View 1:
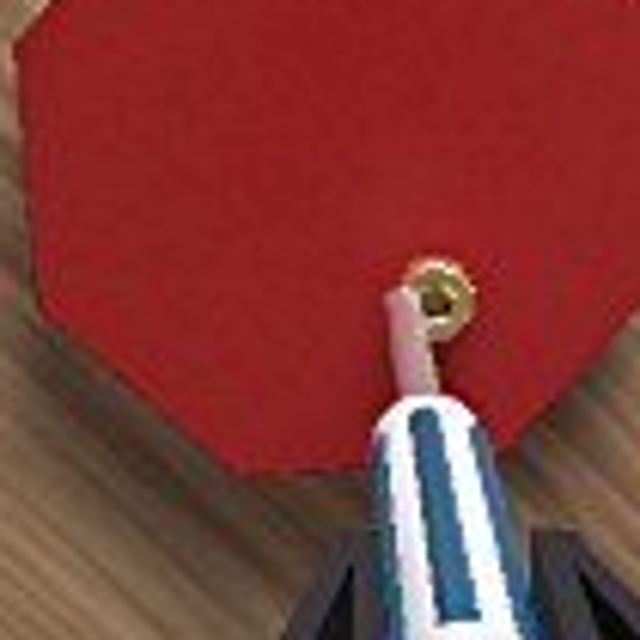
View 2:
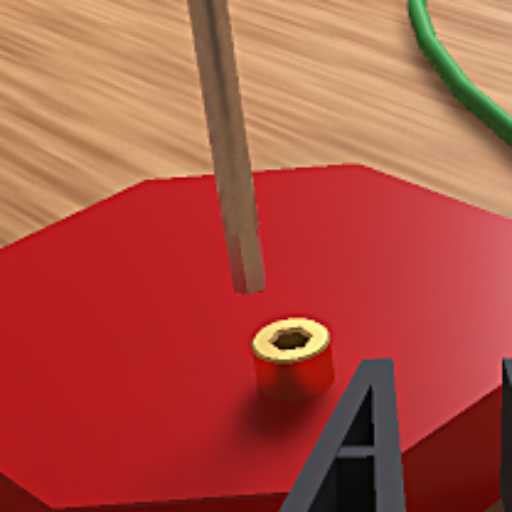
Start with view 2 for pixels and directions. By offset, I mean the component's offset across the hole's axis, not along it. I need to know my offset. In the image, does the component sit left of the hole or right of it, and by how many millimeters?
Left of it, 4.6 mm
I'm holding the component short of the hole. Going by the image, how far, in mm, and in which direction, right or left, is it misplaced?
4.6 mm, left
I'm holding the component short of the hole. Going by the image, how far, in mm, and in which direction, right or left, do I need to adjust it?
4.6 mm, right
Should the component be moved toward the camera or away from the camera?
toward the camera
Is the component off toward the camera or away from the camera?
away from the camera
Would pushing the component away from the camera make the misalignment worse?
Yes
